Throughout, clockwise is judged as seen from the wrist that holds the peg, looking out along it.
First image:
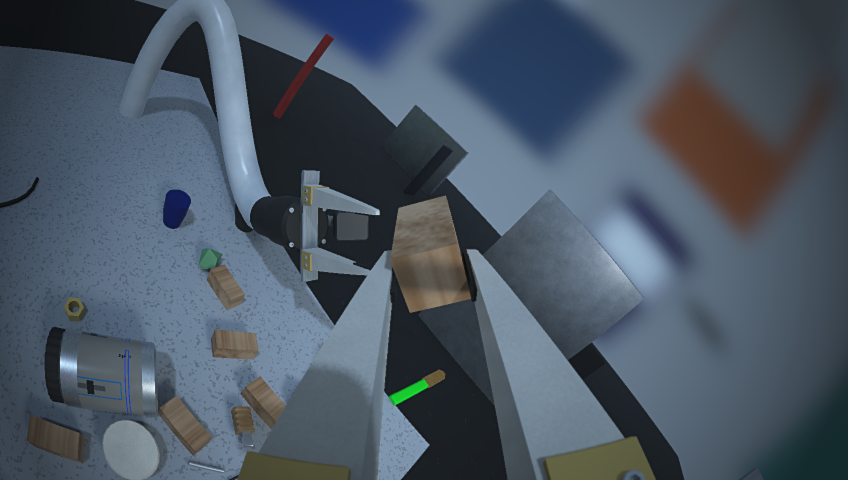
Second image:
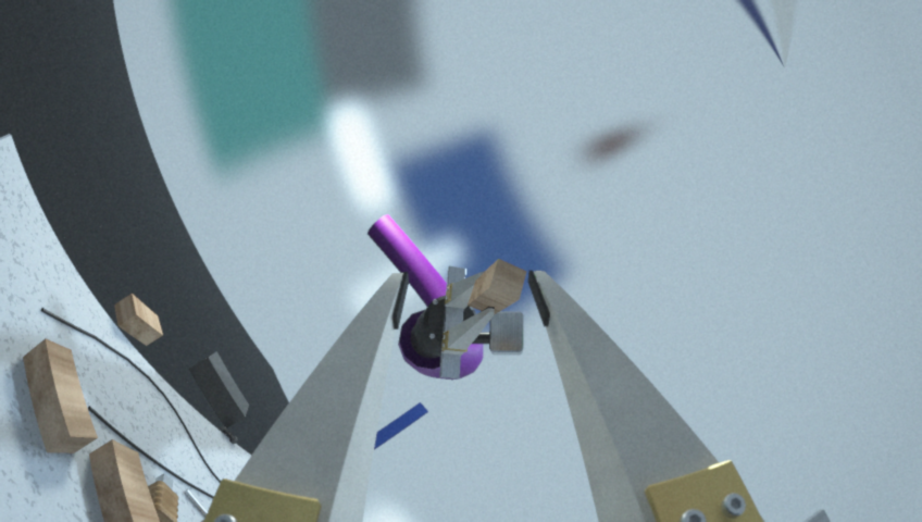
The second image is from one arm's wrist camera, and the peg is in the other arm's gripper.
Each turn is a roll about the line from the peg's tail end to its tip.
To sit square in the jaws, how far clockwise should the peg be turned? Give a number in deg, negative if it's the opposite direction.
15
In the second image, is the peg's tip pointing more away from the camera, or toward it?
toward
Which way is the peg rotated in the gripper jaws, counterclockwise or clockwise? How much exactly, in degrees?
15° counterclockwise
